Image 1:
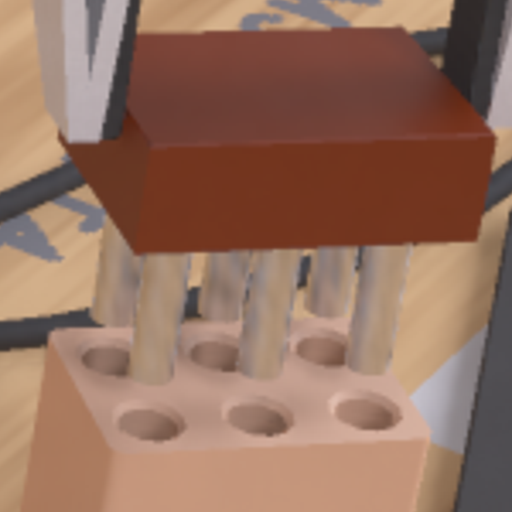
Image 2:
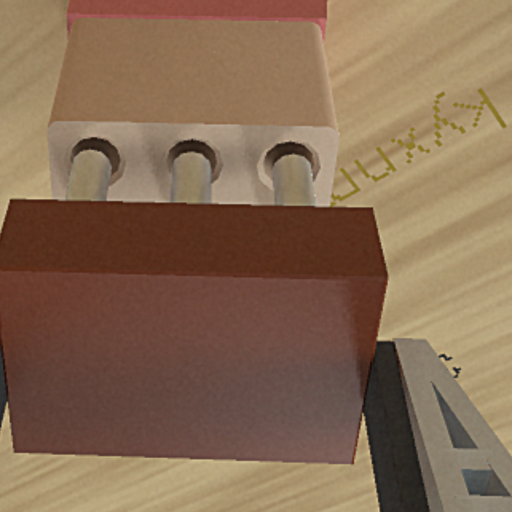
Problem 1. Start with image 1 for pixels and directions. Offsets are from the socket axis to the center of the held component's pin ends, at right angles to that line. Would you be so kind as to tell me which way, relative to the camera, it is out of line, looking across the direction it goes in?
Away from the camera

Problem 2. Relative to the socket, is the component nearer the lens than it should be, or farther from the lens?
Farther

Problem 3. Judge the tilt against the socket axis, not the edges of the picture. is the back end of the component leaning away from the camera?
yes

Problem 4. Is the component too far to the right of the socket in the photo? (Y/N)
N
